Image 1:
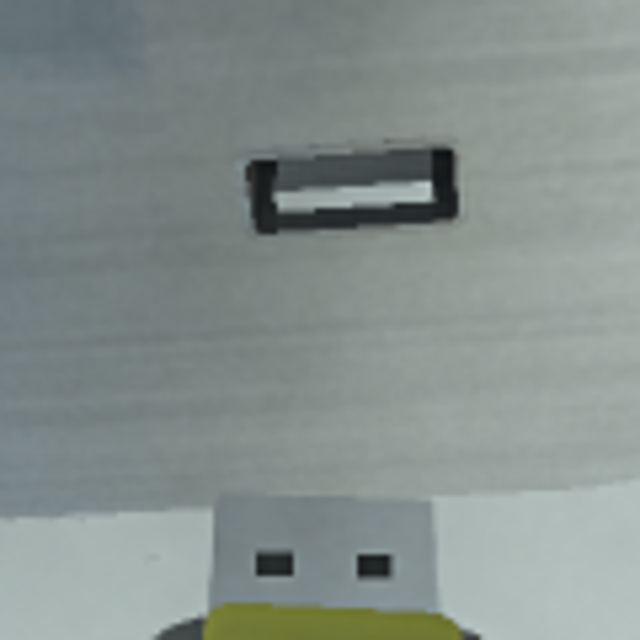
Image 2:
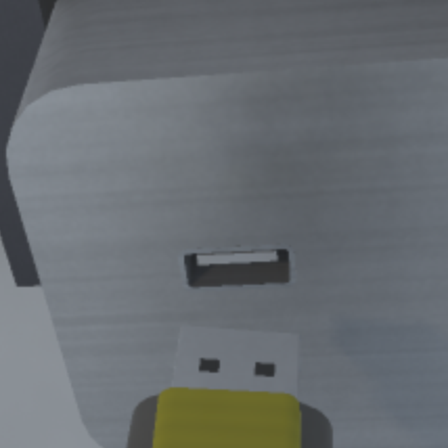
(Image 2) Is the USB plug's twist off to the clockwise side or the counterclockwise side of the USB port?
clockwise

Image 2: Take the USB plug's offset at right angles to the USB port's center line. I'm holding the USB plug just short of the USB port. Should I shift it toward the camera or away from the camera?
I should shift it away from the camera.

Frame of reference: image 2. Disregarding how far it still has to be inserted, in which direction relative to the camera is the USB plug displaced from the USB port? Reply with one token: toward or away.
toward

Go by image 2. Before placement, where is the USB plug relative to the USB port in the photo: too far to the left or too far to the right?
It's too far to the right.

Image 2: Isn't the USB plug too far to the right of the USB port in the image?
Yes
